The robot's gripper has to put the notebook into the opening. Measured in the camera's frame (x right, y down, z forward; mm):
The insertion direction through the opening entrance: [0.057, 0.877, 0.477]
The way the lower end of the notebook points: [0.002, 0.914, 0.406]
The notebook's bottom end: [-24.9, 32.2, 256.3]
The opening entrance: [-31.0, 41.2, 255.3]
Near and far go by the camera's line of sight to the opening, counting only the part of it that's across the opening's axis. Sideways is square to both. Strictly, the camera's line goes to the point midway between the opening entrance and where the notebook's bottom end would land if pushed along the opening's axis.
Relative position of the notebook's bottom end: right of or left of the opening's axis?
Right
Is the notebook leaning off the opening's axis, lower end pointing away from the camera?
No
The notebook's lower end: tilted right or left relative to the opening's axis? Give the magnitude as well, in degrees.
4° left
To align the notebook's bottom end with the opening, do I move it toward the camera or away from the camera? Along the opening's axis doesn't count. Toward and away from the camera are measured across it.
Toward
